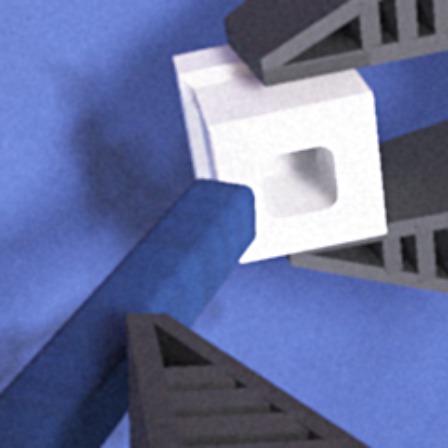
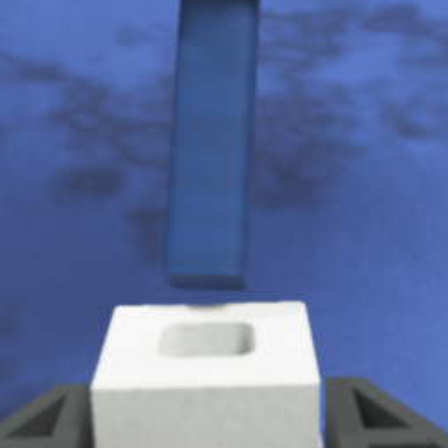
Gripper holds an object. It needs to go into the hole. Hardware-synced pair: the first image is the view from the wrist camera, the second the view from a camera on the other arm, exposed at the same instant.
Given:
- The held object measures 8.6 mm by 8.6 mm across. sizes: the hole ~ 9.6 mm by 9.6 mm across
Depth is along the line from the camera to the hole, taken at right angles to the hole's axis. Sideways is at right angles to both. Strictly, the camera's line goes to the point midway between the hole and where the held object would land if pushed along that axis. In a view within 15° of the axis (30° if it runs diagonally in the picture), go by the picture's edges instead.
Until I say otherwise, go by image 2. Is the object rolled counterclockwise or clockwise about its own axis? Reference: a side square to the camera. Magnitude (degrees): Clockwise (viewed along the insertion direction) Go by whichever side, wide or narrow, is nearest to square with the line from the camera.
clockwise, 7 degrees
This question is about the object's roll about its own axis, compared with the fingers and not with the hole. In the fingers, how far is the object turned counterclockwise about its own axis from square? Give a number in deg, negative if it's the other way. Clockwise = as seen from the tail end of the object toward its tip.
5
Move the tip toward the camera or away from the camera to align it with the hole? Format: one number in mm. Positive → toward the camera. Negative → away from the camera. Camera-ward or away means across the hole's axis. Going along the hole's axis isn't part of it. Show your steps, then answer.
Image 2: tip at (205,282), hole at (207,338)
Image 1: tip at (224,210), hole at (299,183)
Let g be the gap along the axis, d the offset away from image 2's camera, and s the offset to the right in image 2
s ≈ 0.0 mm
In image 2 it looks 6.1 mm out along the axis: 0.93 g + 0.37 d = 6.1
In image 1 it looks -9.9 mm across the axis (right is positive): -0.97 d + 0.23 s = -9.9
Solving: g = 2.5 mm, d = 10.2 mm
Answer: 10.2
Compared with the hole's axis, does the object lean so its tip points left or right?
left
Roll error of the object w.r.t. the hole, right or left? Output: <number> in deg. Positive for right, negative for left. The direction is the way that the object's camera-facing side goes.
-6
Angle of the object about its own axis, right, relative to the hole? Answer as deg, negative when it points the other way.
-6
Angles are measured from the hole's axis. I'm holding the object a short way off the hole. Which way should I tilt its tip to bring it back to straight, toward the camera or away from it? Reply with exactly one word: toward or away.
away
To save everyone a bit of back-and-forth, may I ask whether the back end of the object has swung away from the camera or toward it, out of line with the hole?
Away
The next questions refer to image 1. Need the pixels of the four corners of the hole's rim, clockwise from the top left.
(257,157), (333,141), (341,207), (267,222)
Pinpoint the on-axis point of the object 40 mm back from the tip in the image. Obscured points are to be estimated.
(72,394)
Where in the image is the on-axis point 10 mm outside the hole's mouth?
(318,221)
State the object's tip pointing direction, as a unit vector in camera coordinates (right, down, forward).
[0.49, -0.43, 0.76]
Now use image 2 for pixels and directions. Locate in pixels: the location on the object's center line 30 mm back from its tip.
(219,24)
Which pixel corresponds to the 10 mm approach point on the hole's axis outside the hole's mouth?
(204,241)
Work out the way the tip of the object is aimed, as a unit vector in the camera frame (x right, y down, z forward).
[-0.05, 0.97, -0.23]
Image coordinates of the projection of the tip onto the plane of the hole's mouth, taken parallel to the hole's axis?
(206,303)
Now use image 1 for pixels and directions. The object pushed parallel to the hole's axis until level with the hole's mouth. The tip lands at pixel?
(221,201)
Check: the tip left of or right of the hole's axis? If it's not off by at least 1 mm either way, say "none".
left
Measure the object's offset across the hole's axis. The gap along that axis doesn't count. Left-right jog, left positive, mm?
-10.0 mm
